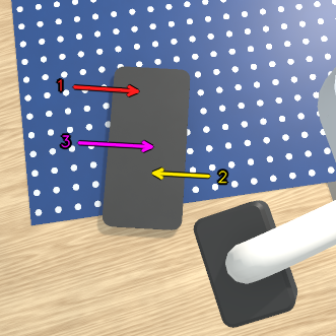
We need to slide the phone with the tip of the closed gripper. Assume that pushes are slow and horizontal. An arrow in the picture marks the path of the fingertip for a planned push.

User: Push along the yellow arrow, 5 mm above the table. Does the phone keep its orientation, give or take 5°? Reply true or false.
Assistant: false
